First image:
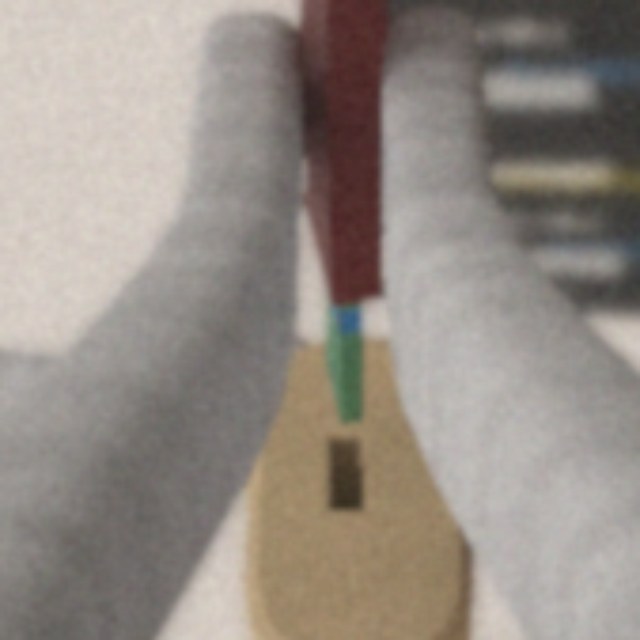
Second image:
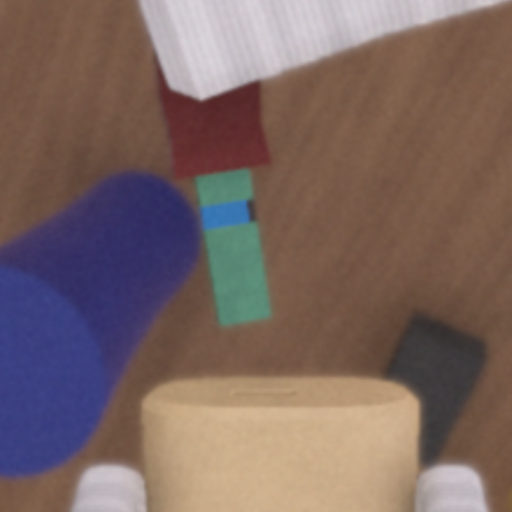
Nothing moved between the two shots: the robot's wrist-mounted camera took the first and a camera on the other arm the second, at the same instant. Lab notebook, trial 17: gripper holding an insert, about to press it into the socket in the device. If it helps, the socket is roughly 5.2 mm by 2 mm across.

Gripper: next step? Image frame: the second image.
Tilt the insert's tail end 8° right, pivoting on its tip. Turn it 11° clockwise, as seen from its tail end. Shift the insert 2 mm right. Then push it straight in.
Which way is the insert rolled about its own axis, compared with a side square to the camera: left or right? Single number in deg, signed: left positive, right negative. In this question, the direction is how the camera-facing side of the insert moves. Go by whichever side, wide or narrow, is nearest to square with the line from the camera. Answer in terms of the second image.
-8
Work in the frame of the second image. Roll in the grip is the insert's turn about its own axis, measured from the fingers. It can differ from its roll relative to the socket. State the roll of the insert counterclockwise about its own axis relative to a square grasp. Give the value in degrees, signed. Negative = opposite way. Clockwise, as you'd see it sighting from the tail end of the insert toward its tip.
12
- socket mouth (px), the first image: [346, 472]
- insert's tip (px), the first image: [344, 396]
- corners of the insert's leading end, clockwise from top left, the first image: [326, 370], [347, 366], [363, 423], [341, 426]
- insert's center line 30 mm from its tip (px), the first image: [340, 17]
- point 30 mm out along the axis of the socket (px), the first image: [336, 179]
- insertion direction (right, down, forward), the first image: [-0.01, 0.66, 0.75]
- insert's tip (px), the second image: [244, 321]
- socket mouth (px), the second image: [263, 393]
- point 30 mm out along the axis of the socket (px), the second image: [260, 31]
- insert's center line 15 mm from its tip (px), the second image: [216, 143]
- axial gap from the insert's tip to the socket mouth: 6 mm
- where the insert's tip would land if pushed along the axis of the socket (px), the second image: [245, 393]
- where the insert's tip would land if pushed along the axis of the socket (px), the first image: [346, 450]
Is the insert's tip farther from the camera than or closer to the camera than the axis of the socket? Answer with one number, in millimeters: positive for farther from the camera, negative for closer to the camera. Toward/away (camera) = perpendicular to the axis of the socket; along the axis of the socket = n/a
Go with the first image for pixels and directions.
2
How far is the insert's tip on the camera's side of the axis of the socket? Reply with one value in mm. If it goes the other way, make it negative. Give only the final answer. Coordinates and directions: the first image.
-2
